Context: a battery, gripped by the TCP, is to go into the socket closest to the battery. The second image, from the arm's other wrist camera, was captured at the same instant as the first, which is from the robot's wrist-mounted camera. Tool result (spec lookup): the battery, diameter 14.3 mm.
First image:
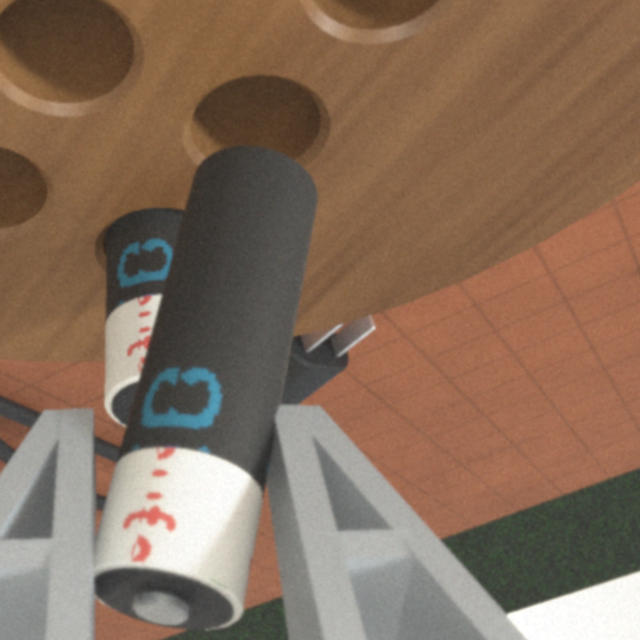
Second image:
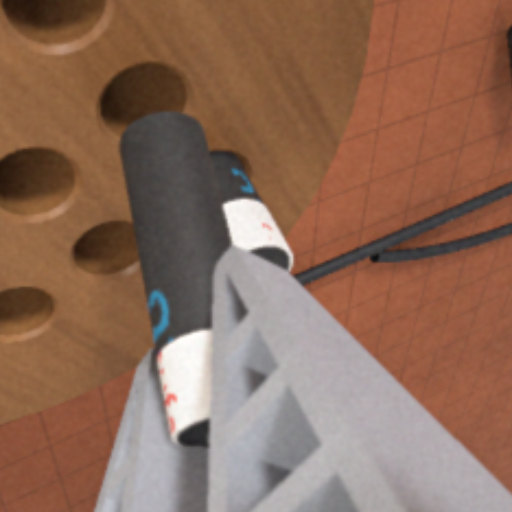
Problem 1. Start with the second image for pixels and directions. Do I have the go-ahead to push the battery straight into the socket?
No. Swing the battery's tail end 11° right and 8° toward the camera, pivoting on its tip. Shift the battery 0.9 mm toward the camera. Then push it straight in.
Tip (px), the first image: (255, 190)
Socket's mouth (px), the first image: (256, 132)
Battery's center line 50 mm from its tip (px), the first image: (162, 601)
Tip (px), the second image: (162, 140)
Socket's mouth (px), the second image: (145, 107)
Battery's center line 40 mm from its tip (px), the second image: (210, 361)
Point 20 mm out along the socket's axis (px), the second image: (182, 182)
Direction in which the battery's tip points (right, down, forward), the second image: [-0.21, -0.86, 0.46]
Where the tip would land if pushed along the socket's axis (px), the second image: (147, 111)
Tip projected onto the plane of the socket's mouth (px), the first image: (250, 136)
